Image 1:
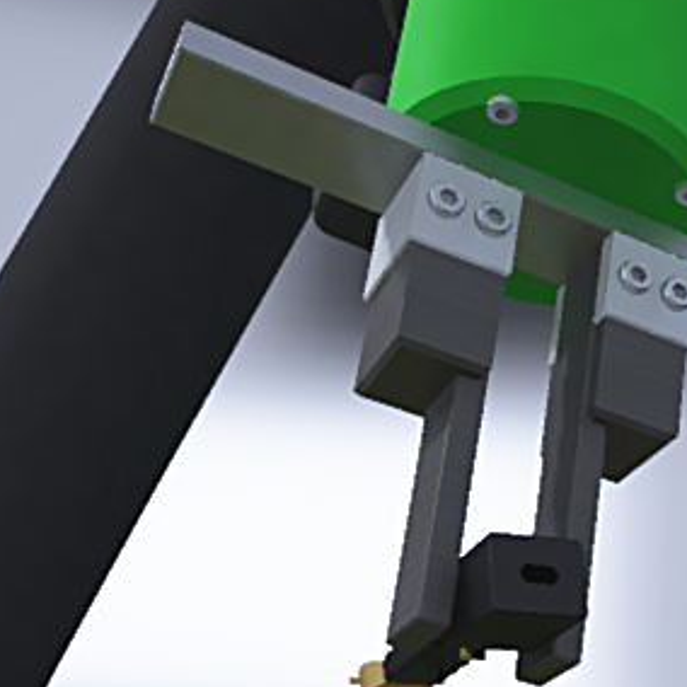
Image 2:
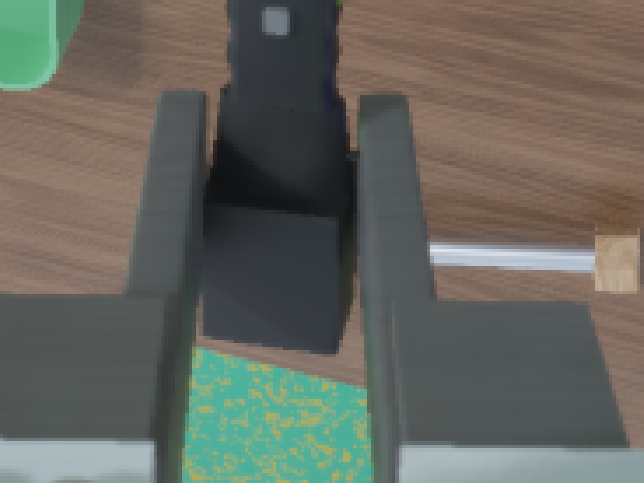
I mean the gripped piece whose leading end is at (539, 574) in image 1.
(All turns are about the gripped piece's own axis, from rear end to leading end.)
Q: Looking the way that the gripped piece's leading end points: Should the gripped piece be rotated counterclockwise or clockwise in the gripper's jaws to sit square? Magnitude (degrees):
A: counterclockwise, 12°
